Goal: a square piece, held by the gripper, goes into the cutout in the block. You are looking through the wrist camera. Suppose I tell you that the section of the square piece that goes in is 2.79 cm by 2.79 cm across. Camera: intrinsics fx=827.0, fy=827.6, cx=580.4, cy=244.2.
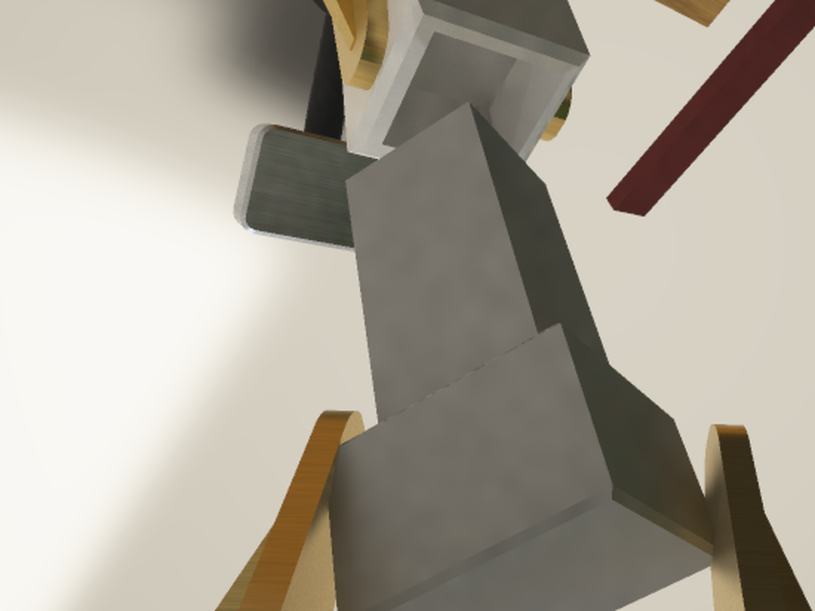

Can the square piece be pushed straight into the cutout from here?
No. Tilt the square piece's tail end 2.4° to the left, pivoting on its tip. Turn it 31.7° anticlockwise, as seen from its tail end. Shift the square piece 7.5 mm to the right and 2.4 mm nearer to the camera. Then guide it straight in.

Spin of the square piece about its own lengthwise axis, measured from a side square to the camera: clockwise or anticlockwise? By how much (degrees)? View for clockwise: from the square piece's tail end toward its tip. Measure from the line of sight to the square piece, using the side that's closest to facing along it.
anticlockwise, 25.3°

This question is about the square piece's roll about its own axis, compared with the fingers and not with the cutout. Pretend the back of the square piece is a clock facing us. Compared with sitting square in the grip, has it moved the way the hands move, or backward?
It has moved backward, 29.6°.

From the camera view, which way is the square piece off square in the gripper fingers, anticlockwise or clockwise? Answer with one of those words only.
anticlockwise

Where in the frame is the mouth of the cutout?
(473, 109)

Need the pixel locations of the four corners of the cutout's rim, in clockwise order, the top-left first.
(434, 31), (566, 74), (505, 175), (381, 144)

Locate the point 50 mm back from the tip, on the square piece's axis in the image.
(504, 398)

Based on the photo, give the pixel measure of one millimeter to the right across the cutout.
4.8

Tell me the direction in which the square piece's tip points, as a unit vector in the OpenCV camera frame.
[-0.27, -0.73, 0.63]

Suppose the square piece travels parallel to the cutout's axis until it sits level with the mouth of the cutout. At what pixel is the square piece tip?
(439, 125)

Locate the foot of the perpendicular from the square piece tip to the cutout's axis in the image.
(486, 164)

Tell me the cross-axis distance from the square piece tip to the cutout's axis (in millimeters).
7.9 mm
